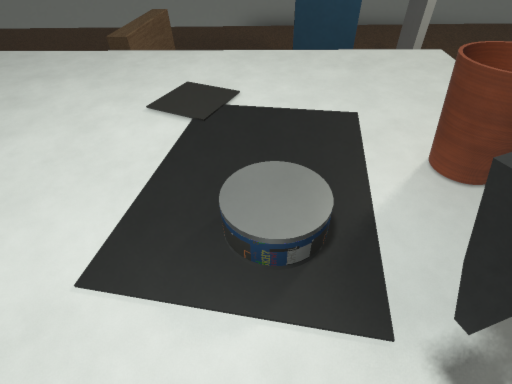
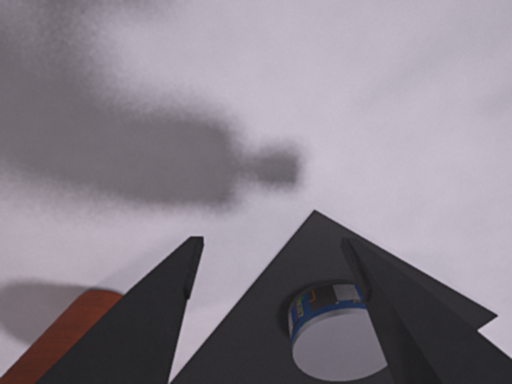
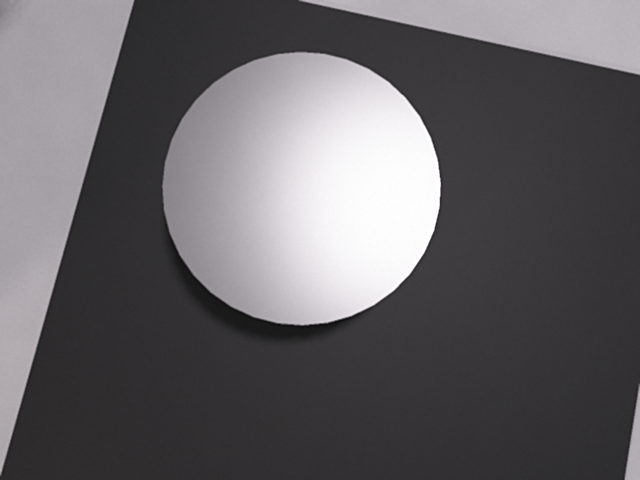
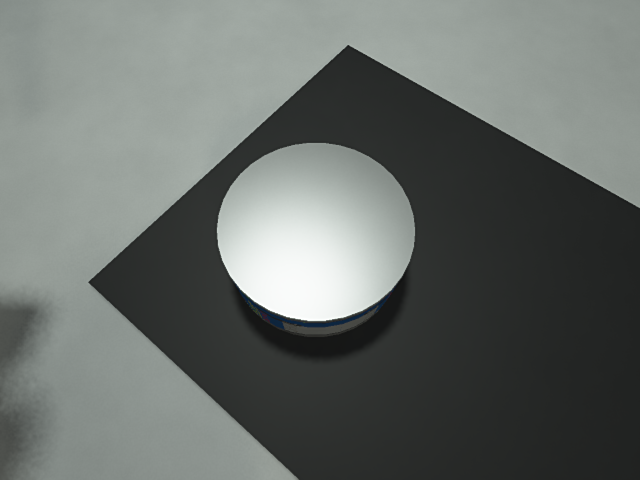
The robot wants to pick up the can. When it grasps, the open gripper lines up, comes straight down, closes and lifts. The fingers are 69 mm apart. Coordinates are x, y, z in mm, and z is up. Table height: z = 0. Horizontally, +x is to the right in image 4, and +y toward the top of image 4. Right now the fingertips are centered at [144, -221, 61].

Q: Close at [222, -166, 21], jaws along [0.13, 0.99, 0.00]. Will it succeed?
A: No.
